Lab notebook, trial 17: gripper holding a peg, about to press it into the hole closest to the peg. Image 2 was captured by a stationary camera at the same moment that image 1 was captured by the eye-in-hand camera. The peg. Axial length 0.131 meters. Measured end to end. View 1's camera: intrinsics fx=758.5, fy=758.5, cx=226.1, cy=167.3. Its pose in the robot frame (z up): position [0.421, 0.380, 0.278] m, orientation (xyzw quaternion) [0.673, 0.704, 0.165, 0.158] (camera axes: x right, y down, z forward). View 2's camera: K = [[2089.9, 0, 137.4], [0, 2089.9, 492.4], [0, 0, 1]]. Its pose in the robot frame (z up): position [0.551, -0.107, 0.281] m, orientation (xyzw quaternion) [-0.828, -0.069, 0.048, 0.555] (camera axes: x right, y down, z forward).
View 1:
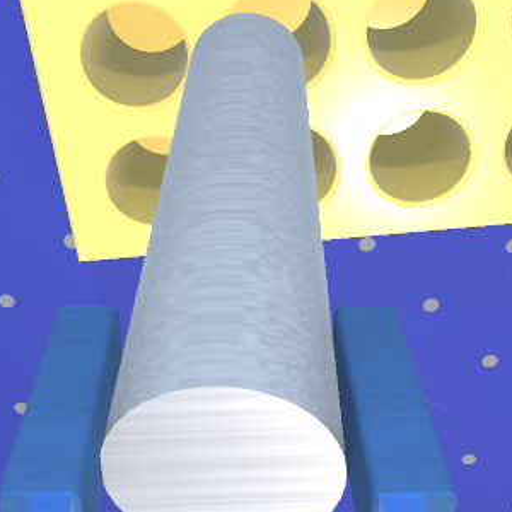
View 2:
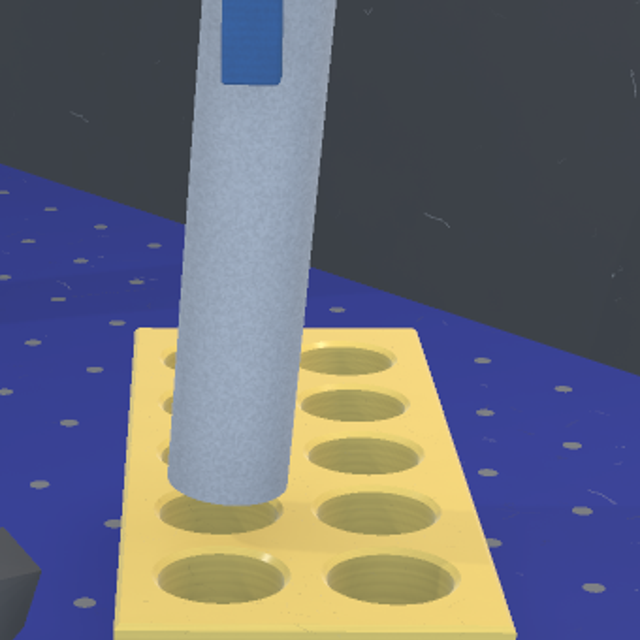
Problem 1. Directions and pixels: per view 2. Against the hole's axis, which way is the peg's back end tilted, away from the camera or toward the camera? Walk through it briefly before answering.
If it were straight, the peg would be seen about 68° from end-on
It's seen about 65° from end-on
Its back end leans 68 - 65 = 3° toward the camera, so its leading end points away from the camera
=> Toward

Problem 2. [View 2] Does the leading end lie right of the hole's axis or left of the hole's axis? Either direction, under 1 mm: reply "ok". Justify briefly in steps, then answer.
Leading end at (227, 479), hole at (218, 508)
Gap along the axis ≈ 12.0 mm
Pushed straight in, it lands at (226, 522)
Its miss has a component of 8.5 px right
Scale that way ≈ 3.82 px/mm
Offset = 8.5 / 3.82 = 2.2 mm
=> Right

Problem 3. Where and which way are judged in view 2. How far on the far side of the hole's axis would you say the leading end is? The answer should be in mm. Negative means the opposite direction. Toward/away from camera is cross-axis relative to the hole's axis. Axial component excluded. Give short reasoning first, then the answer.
View 2: leading end at (227, 479), hole at (218, 508)
View 1: leading end at (246, 67), hole at (276, 43)
Let g be the gap along the axis, d the offset away from view 2's camera, and s the offset to the right in view 2
s ≈ 2.2 mm
In view 2 it looks 7.6 mm out along the axis: 0.92 g + 0.39 d = 7.6
In view 1 it looks -9.2 mm across the axis (right is positive): 0.99 d - 0.14 s = -9.2
Solving: g = 12.1 mm, d = -9.0 mm
=> -9.0
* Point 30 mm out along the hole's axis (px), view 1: (283, 79)
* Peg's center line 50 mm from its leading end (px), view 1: (241, 157)
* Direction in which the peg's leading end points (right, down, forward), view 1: [0.05, -0.51, 0.86]
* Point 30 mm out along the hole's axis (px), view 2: (219, 401)
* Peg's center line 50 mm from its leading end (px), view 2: (243, 296)
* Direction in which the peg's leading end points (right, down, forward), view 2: [-0.06, 0.90, 0.43]
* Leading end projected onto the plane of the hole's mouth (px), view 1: (245, 53)

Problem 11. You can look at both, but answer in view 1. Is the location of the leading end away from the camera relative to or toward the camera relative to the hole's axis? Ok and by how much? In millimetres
Away, 1.6 mm
